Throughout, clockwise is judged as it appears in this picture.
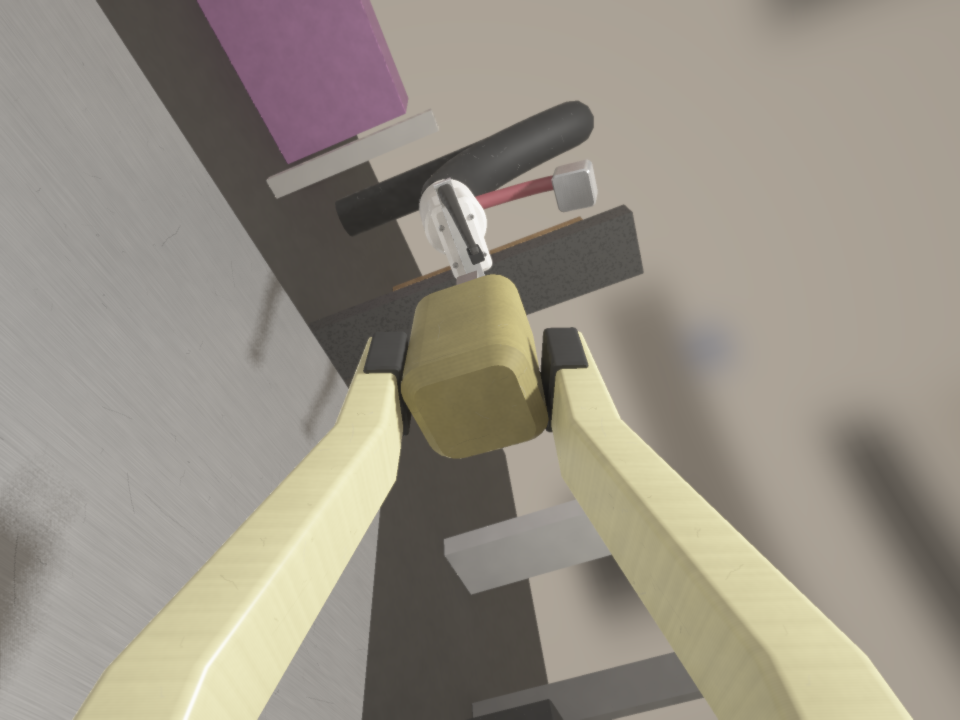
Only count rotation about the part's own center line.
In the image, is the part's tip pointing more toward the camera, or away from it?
Away
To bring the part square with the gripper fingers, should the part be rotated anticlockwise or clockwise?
Clockwise
